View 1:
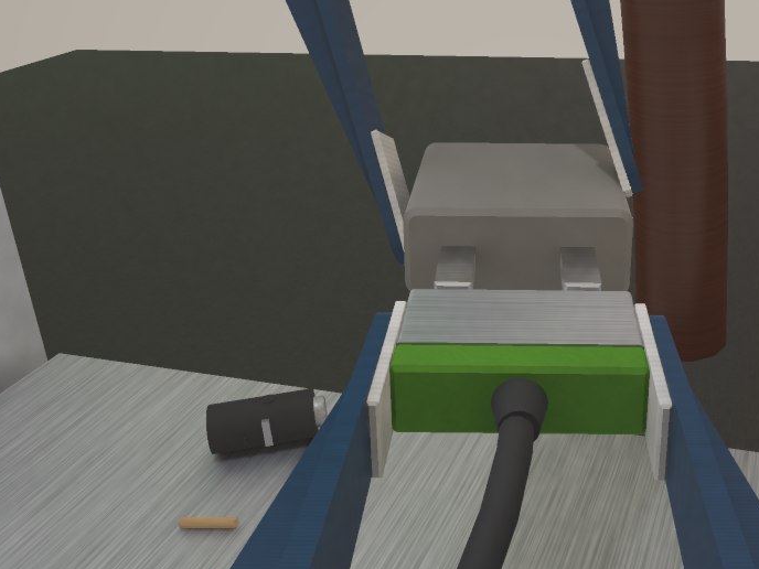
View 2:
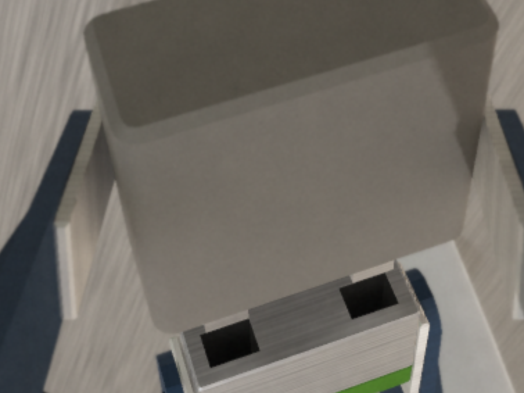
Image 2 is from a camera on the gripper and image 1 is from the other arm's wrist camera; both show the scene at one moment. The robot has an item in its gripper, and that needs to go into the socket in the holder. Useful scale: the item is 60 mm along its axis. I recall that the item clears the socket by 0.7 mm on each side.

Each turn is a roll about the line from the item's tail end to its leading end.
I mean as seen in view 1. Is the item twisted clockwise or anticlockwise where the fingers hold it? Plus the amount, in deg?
Clockwise, 20°
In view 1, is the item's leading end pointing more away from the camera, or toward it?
Toward
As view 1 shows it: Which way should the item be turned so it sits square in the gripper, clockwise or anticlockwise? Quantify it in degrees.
Anticlockwise, 20°
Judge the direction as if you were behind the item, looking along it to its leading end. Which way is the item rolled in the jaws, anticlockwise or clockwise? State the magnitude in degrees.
Anticlockwise, 20°
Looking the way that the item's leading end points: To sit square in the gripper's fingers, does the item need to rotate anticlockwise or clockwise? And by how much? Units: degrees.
Clockwise, 20°
